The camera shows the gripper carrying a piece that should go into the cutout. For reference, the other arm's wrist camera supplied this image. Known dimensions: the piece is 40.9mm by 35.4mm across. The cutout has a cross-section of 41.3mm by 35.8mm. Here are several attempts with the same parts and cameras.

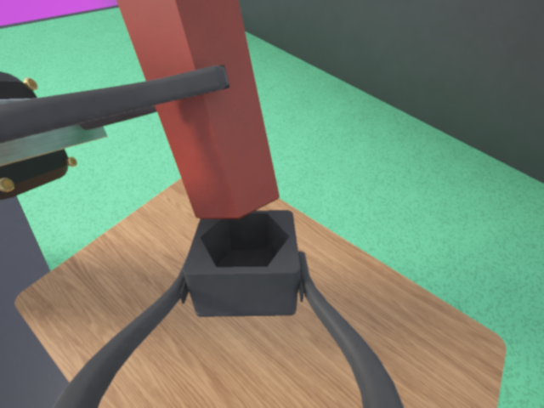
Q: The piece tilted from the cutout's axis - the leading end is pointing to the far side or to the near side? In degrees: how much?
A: 13.2° to the near side
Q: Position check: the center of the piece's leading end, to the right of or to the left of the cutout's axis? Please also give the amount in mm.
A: 2 mm left
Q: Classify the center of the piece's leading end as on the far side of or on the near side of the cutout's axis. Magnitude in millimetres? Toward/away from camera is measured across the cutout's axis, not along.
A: 7 mm to the far side
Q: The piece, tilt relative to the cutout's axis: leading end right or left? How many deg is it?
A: 10.0° right
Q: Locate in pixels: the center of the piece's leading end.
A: x=238, y=200

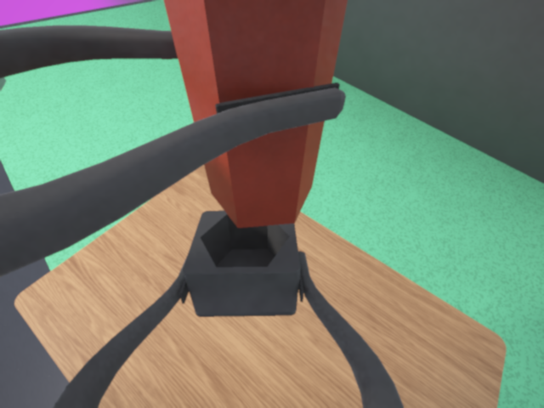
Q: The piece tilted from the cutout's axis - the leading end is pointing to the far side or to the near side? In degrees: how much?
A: 14.5° to the far side
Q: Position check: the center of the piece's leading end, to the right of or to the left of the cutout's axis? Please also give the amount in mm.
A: 9 mm right
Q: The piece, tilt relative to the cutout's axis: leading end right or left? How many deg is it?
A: 0.6° right
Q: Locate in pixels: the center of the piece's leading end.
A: x=262, y=191

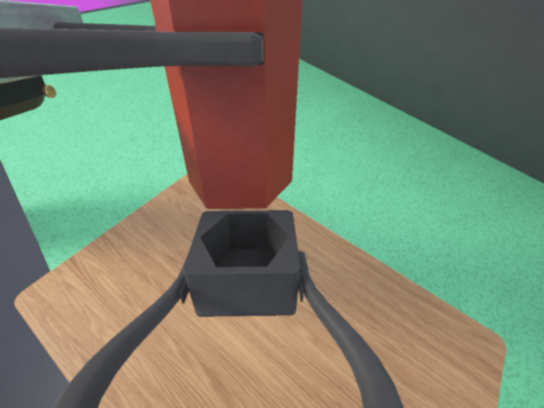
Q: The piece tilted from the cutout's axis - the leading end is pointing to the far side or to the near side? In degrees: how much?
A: 0.4° to the far side
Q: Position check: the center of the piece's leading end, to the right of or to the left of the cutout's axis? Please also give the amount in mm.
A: 0 mm
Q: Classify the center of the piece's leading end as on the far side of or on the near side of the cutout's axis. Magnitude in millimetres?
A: 0 mm
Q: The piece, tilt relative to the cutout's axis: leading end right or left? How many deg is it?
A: 0.0°
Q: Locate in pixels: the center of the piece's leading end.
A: x=240, y=184

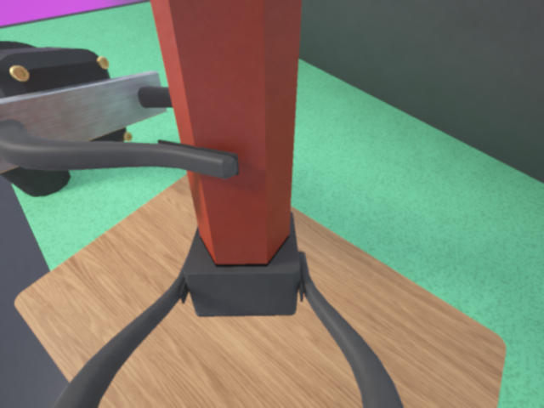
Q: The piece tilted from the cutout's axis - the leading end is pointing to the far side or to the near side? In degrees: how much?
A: 0.0°
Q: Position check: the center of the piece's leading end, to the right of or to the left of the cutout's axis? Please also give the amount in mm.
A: 0 mm
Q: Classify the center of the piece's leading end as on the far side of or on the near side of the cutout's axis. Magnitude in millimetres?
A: 0 mm
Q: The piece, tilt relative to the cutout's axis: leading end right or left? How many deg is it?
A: 0.0°
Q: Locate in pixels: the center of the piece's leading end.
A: x=244, y=236
